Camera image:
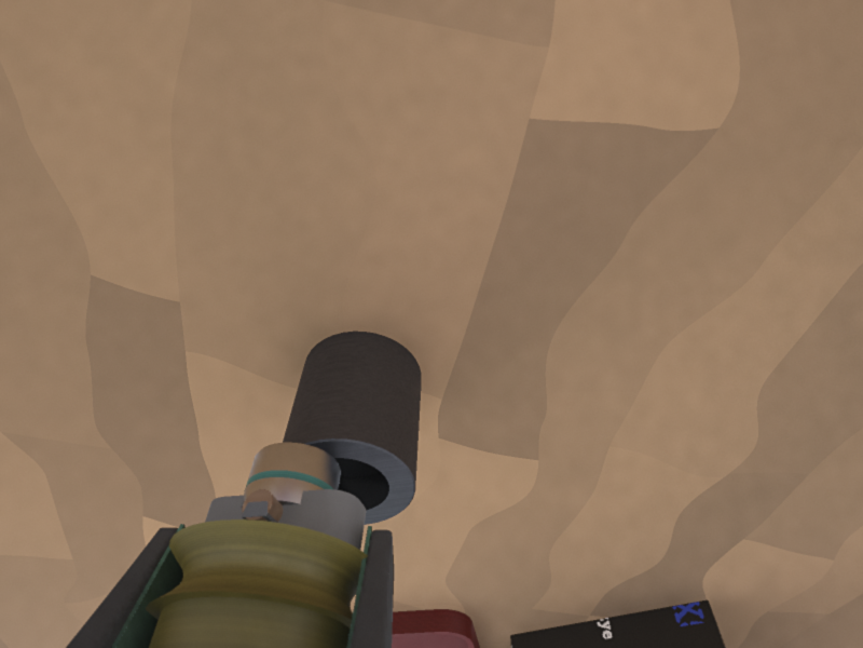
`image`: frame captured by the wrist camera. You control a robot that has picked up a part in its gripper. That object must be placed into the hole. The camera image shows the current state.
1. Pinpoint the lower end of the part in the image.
(298, 463)

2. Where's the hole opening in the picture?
(344, 486)

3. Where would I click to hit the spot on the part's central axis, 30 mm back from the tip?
(267, 594)

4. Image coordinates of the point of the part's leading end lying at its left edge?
(257, 457)

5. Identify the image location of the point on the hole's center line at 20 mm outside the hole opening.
(332, 560)

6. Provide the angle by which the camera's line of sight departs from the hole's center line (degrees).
55°

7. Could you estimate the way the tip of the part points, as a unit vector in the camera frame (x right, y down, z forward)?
[0.06, -0.74, 0.67]

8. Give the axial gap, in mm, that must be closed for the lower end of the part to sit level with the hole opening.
2 mm

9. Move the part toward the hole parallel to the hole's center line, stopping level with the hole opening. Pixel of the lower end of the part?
(299, 458)

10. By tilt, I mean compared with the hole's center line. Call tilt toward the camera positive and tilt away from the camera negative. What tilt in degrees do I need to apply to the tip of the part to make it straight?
-9°

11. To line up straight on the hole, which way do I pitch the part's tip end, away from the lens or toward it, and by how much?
Away from the lens, 9°

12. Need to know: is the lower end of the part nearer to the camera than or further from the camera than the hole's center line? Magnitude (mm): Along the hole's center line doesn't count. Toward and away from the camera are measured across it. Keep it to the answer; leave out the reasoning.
Nearer, 8 mm

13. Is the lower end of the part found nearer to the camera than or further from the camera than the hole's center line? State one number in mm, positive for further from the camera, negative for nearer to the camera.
-8

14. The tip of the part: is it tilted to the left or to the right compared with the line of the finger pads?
Right

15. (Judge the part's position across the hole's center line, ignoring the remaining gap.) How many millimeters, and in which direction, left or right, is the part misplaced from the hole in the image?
12 mm, left
